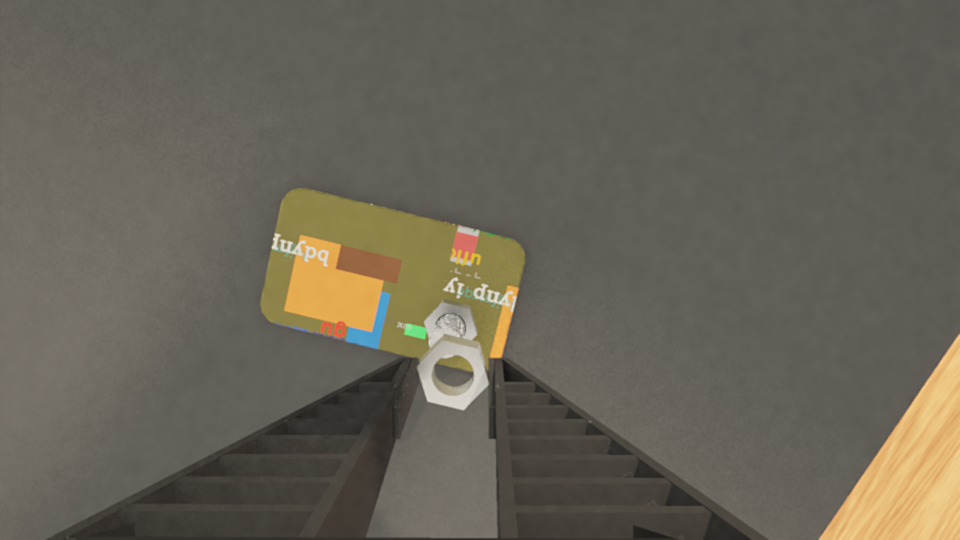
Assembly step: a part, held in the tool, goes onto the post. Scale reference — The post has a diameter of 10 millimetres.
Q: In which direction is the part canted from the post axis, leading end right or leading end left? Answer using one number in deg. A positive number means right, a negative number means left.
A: -1

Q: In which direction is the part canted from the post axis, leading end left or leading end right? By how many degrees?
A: Left, 1°

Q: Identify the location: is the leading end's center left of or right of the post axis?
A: Right

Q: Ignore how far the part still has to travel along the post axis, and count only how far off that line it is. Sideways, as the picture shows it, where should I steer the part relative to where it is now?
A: Further left

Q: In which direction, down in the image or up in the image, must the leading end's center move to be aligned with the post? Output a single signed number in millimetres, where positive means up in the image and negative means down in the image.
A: -0.4

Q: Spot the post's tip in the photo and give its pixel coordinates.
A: [444, 343]

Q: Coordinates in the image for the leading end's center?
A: [454, 366]

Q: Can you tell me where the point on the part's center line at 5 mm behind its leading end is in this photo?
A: [453, 371]

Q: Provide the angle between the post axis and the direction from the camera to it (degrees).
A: 12°

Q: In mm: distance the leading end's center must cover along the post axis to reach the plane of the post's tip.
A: Hard to tell from nearly end-on: probably 20 to 43 mm. A side view would help.

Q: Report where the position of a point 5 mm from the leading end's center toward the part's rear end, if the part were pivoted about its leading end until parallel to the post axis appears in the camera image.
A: [453, 371]

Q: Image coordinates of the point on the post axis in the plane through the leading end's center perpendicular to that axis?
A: [434, 368]

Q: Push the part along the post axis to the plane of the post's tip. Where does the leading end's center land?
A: [461, 342]
